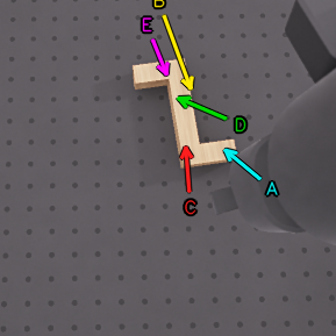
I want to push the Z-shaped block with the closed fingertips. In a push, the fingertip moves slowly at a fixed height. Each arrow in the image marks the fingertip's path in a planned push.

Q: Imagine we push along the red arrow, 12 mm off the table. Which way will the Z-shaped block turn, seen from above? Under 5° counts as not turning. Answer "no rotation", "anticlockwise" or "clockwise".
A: no rotation
